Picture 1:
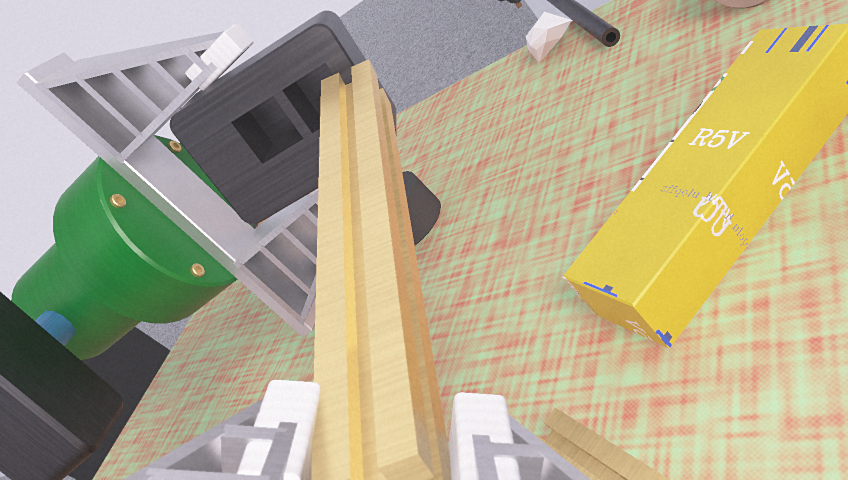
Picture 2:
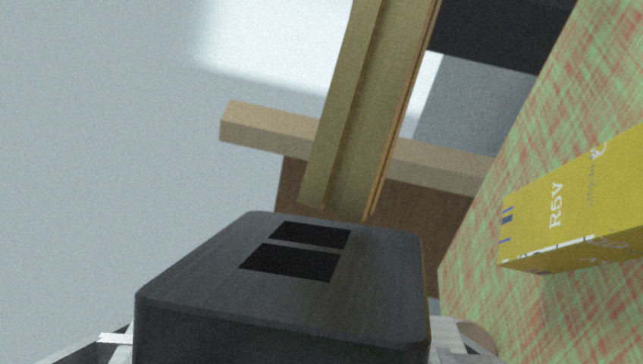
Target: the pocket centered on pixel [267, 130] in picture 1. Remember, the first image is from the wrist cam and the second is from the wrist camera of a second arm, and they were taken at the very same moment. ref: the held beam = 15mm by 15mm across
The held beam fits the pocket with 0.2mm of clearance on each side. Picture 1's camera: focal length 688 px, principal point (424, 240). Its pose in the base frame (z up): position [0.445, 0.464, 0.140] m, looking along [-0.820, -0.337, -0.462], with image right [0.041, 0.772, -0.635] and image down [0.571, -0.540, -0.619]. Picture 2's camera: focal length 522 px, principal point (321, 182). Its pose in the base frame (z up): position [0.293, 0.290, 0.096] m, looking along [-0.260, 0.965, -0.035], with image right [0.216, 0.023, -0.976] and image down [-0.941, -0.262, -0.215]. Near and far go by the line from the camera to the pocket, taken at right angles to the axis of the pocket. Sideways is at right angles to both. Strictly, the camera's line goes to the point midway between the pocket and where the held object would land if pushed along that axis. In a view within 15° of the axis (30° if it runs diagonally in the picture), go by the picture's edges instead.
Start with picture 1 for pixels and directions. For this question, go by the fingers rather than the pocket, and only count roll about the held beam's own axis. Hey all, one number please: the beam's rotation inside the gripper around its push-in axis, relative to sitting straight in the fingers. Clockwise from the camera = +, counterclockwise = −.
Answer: -27°

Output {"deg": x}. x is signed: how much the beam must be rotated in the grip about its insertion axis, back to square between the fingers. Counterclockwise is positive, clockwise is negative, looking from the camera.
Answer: {"deg": -27}

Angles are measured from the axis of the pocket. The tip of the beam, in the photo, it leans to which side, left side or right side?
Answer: left

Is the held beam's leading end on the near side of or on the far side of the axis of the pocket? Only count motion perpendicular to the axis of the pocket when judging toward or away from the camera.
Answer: Near side

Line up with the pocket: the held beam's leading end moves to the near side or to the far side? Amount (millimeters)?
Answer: Far side, 22.8 mm

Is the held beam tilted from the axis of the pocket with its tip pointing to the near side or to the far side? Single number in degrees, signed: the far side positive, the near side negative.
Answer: -7

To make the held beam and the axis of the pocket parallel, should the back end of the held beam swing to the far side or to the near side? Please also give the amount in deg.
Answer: Near side, 7°

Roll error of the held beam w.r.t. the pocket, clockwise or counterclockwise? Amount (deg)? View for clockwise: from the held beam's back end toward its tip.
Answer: Clockwise, 8°

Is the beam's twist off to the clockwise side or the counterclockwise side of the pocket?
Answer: clockwise
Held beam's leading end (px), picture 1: (356, 92)
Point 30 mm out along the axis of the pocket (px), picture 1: (248, 165)
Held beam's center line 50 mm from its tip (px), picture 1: (363, 181)
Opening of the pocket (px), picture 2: (292, 260)
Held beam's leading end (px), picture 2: (337, 206)
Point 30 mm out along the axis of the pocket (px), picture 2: (309, 89)
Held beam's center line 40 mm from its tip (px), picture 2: (389, 33)
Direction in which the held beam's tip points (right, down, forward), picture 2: [-0.27, 0.94, 0.22]
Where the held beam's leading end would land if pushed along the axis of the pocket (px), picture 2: (335, 223)
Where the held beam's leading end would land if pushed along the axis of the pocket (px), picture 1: (357, 88)

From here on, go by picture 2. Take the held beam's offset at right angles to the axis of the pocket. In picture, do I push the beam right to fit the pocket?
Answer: No

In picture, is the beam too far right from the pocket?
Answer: Yes

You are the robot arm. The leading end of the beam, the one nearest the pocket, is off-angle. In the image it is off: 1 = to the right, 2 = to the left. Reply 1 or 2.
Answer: 2

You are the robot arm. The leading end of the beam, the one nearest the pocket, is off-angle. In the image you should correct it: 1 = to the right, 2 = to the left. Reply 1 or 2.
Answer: 1
